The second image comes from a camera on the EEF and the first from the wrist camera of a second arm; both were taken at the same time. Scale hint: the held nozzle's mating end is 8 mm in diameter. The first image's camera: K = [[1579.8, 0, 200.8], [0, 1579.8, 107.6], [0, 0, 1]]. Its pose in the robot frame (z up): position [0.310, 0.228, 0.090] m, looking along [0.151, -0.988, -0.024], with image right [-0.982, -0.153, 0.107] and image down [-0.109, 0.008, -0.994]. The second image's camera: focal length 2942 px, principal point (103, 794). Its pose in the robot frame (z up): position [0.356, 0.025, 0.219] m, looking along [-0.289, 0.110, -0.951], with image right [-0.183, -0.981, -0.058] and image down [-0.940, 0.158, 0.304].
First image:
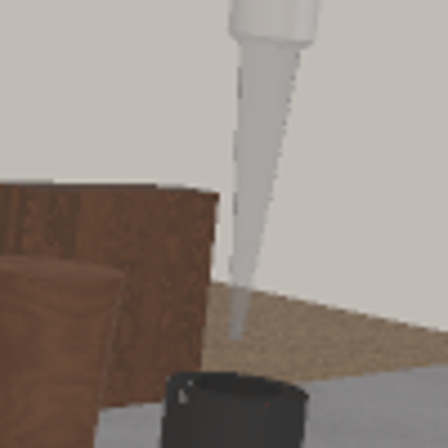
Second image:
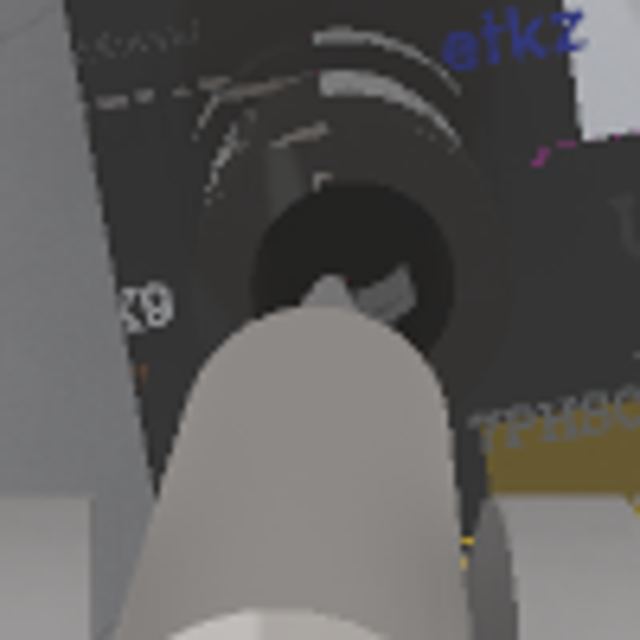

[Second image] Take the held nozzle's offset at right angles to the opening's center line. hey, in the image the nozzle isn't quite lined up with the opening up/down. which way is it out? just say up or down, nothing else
up
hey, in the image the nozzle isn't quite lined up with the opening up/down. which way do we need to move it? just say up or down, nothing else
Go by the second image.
down
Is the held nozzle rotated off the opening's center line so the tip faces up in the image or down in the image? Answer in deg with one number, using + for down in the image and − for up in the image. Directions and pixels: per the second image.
-1.2
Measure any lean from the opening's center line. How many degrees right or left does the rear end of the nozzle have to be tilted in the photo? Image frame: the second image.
1.8° right.
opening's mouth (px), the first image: (237, 386)
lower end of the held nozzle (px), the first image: (235, 339)
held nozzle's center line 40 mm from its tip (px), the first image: (272, 31)
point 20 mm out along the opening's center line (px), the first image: (254, 233)
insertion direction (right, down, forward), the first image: [-0.11, 0.99, 0.02]
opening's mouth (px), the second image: (352, 285)
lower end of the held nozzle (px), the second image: (330, 290)
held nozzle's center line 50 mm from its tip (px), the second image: (309, 496)
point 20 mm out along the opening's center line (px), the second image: (361, 340)
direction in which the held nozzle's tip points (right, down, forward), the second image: [0.09, -0.32, 0.94]
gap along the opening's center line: 0.0063 m
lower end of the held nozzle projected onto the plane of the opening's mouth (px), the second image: (328, 274)
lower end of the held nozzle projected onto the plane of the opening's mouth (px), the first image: (229, 387)
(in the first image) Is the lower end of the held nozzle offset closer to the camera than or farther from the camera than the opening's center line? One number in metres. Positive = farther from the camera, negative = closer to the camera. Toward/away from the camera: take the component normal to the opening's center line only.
-0.0012
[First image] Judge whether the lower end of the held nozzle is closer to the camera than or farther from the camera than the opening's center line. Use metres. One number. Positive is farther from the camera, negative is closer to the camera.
-0.0012
